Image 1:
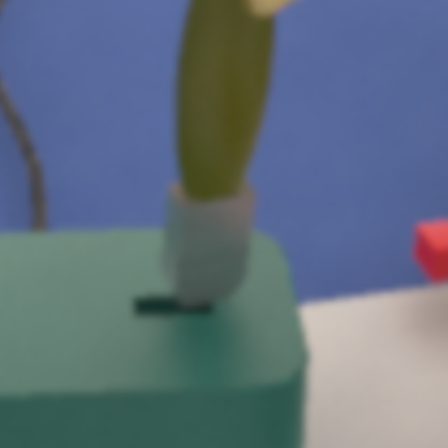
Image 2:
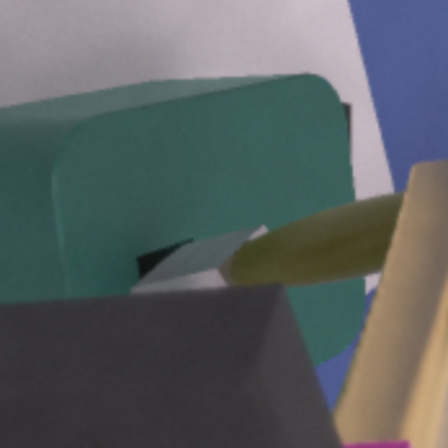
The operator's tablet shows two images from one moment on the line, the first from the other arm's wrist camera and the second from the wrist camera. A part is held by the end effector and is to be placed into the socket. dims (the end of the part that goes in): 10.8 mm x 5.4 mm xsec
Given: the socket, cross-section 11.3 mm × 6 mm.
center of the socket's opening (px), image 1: [172, 305]
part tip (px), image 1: [201, 295]
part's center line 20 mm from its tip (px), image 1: [212, 186]
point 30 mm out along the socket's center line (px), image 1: [173, 113]
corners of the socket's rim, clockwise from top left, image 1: [132, 296], [210, 293], [213, 314], [133, 316]
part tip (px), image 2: [152, 285]
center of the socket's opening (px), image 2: [168, 267]
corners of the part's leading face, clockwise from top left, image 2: [129, 289], [160, 262], [173, 282], [142, 310]
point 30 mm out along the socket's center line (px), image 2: [341, 276]
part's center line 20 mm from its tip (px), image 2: [253, 262]
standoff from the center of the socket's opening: 0.6 mm
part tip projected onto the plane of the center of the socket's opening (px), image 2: [148, 285]
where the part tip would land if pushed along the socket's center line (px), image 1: [201, 299]

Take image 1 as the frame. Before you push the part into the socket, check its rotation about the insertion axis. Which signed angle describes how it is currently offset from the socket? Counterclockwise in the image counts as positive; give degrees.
+18.2°

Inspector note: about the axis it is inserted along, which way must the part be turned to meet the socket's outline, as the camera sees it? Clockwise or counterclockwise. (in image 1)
clockwise

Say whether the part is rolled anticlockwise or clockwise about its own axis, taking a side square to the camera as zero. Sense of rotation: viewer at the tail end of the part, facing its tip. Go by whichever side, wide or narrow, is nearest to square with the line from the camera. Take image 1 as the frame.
anticlockwise

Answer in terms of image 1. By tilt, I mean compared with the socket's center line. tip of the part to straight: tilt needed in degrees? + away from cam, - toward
-12.3°

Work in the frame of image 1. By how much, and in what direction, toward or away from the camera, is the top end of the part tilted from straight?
12.3° toward the camera

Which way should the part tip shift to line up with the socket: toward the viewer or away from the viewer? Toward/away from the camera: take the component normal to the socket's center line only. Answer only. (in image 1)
toward

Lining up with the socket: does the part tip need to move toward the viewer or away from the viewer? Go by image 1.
toward

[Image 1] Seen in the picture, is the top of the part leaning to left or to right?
right

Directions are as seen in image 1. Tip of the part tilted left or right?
Left
